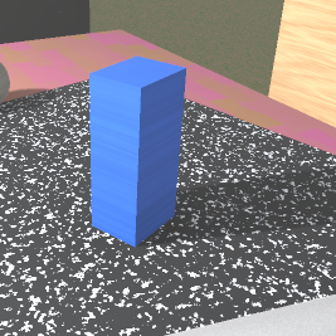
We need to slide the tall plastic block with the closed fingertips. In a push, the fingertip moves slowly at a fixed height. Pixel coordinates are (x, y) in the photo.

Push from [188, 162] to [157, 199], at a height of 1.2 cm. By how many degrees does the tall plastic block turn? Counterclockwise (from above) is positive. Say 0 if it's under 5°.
-26
